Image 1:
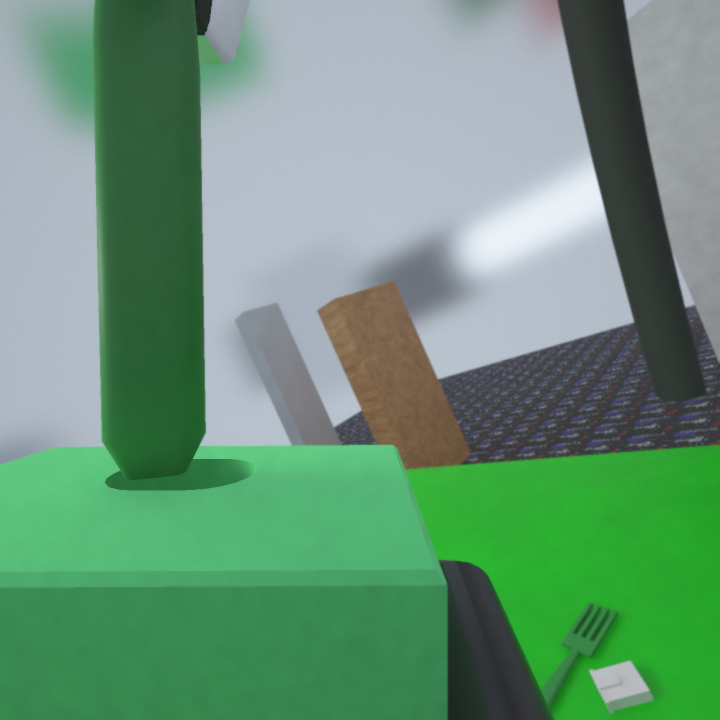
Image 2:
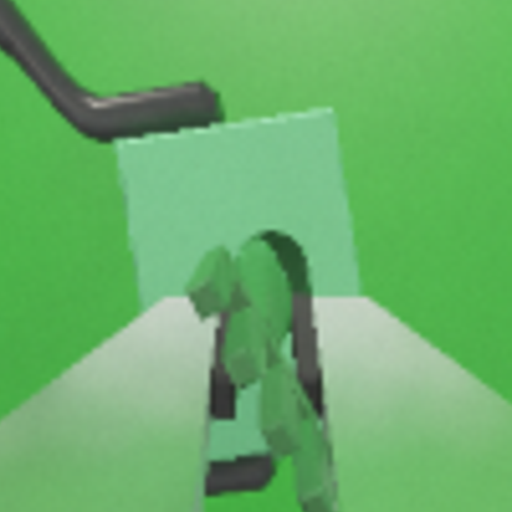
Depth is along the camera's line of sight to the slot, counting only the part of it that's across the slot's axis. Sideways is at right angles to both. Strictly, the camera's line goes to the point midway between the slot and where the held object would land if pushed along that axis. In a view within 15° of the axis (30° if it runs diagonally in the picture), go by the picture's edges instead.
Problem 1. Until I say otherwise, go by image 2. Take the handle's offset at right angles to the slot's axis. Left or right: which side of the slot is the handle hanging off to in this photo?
left
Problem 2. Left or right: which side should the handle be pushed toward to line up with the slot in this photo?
right
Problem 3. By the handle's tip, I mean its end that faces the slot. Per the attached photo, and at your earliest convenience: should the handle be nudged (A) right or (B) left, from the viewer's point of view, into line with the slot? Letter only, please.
A
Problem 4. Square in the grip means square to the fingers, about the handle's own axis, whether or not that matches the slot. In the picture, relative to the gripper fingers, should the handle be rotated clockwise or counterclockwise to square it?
It should be rotated clockwise.
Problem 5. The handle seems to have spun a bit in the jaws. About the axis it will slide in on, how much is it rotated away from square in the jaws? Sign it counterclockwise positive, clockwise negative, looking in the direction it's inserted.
28°
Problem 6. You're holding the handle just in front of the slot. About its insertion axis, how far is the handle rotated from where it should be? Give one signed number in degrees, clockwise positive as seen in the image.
-19°
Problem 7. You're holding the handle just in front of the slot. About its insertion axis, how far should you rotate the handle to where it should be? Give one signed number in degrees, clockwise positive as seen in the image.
+19°
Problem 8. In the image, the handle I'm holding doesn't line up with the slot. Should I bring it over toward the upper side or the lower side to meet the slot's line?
lower
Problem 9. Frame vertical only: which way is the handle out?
Toward the top
